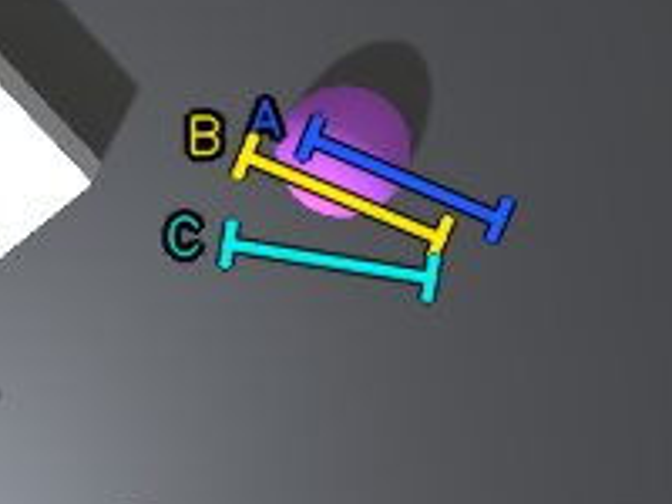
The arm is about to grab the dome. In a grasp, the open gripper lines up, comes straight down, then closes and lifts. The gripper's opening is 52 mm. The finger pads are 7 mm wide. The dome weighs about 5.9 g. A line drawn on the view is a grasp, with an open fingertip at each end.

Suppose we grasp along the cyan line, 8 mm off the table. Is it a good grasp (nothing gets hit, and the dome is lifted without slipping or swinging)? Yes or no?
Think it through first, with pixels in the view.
Open fingertips: [228, 244] and [430, 278]
Way in: clear.
Between the pads: nothing. They close 9 mm to the side of it.
Answer: No
